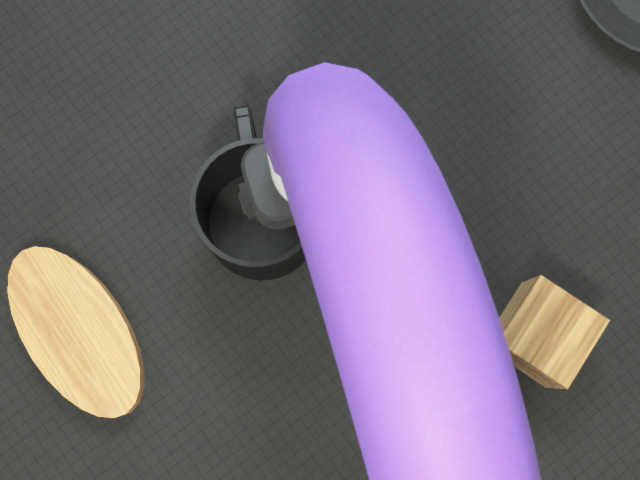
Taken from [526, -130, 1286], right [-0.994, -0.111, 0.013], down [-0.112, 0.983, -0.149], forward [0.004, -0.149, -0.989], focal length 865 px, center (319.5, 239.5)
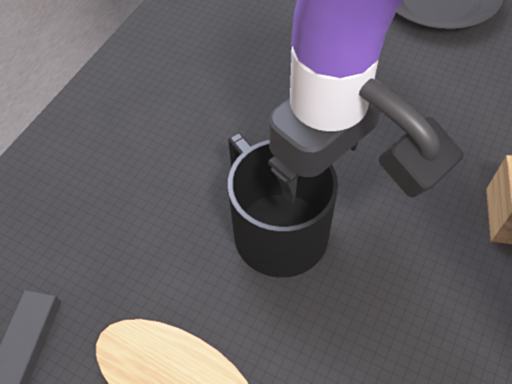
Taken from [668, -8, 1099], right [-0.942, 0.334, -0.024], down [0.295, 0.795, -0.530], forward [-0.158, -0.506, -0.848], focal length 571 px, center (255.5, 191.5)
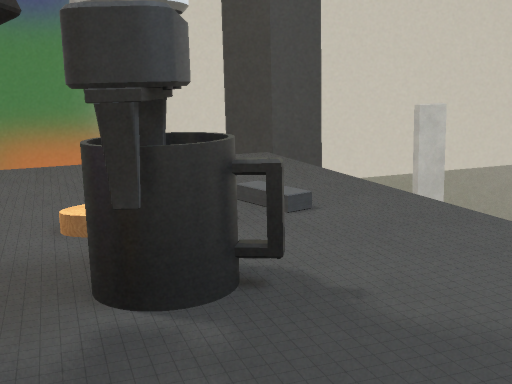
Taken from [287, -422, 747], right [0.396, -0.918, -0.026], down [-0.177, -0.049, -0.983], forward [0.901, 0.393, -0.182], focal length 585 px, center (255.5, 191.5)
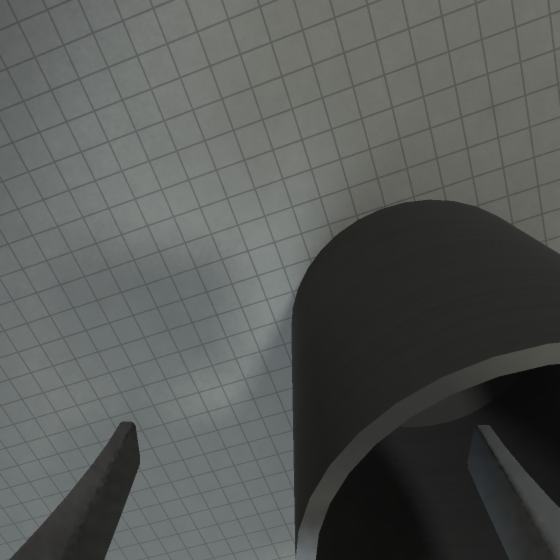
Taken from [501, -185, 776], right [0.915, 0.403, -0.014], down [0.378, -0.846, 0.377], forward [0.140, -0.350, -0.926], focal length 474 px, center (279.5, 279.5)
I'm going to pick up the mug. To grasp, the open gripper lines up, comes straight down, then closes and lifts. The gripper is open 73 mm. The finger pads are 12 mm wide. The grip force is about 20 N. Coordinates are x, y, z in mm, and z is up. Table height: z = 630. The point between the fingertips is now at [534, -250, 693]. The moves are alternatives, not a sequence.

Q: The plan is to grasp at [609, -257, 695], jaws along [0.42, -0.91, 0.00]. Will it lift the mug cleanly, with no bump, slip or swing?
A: Yes.

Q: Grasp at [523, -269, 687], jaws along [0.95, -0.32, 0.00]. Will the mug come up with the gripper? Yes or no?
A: No

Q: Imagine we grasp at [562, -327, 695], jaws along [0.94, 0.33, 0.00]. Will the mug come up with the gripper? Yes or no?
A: No

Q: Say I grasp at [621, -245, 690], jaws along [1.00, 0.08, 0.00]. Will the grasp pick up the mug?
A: Yes.

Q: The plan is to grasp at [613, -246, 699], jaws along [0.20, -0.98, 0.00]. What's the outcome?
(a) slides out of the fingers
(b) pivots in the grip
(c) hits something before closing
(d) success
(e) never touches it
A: c
